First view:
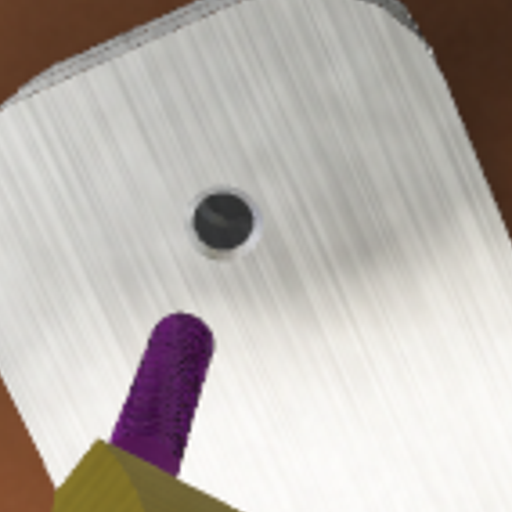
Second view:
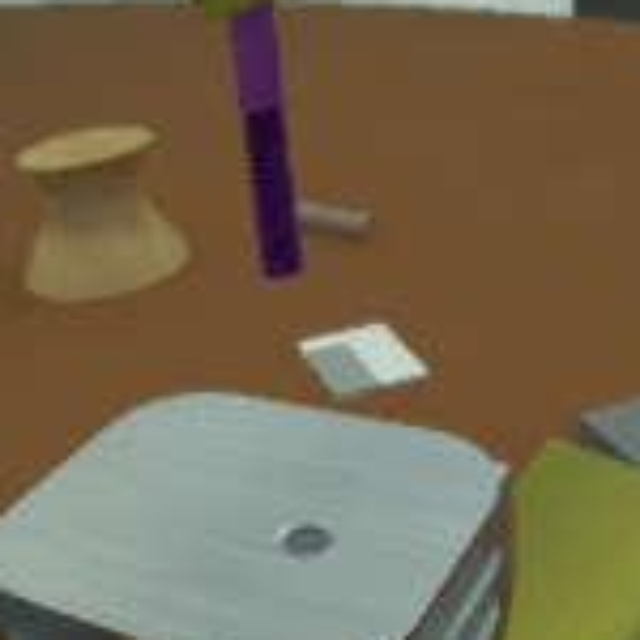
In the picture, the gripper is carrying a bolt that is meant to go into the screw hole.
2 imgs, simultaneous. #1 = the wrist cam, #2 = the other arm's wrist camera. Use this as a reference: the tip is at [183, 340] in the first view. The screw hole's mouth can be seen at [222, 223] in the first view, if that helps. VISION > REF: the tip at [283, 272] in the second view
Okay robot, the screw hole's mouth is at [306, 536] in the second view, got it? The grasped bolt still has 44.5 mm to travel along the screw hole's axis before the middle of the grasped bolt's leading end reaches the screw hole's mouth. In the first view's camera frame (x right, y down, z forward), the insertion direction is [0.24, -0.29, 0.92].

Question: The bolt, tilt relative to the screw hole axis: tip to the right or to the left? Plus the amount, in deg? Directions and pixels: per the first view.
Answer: right, 2°

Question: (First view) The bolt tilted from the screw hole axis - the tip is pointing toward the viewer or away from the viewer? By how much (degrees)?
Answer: toward, 5°

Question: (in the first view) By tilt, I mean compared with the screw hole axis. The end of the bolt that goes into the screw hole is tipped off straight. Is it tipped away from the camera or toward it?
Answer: toward

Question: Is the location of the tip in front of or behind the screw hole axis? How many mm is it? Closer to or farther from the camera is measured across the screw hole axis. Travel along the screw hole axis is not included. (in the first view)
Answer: in front, 1.7 mm
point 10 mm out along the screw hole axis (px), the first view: [216, 247]
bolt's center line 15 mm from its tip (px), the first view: [156, 419]
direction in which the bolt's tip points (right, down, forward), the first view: [0.29, -0.37, 0.88]
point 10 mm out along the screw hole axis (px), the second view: [299, 483]
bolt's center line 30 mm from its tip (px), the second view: [255, 48]
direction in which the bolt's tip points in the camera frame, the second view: [0.10, 0.90, 0.43]
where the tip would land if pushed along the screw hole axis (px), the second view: [316, 539]
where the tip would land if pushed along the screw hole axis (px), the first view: [217, 209]
